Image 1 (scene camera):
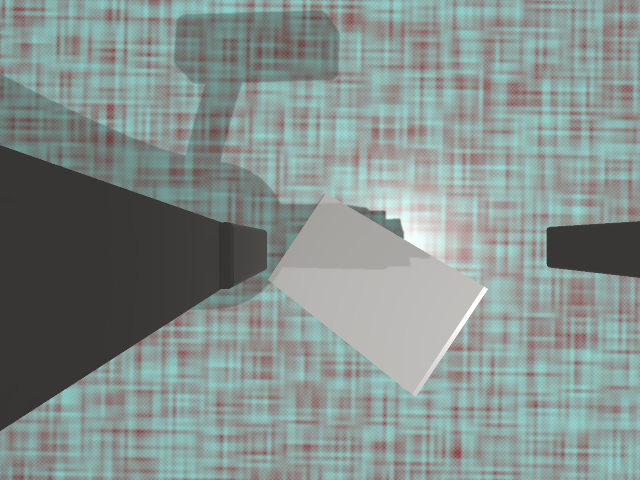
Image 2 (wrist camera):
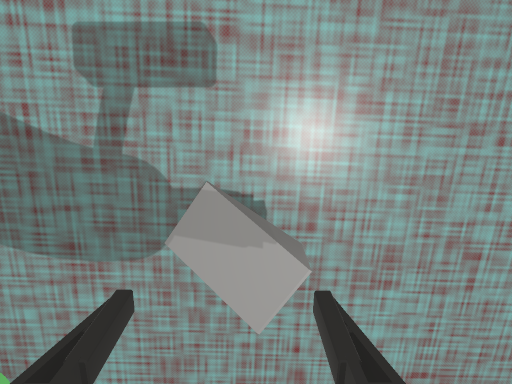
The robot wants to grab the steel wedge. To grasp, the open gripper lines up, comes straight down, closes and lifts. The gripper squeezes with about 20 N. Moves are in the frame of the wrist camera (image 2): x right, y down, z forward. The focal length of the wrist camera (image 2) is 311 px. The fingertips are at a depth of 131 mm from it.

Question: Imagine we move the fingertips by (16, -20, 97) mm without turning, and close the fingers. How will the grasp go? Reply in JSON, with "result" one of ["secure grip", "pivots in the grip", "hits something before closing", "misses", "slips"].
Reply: {"result": "hits something before closing"}

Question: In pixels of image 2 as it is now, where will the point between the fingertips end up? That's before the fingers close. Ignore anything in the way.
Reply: (259, 227)

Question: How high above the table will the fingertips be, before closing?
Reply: 2 mm

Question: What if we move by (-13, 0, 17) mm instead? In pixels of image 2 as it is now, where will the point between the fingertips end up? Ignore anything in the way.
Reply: (199, 288)

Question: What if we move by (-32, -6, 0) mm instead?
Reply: (148, 287)

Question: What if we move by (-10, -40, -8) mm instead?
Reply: (196, 207)

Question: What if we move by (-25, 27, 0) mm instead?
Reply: (164, 364)

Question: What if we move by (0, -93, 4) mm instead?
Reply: (225, 82)

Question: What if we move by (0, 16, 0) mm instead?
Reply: (224, 340)

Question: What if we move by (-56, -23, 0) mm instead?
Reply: (91, 245)

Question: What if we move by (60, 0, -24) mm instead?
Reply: (393, 325)
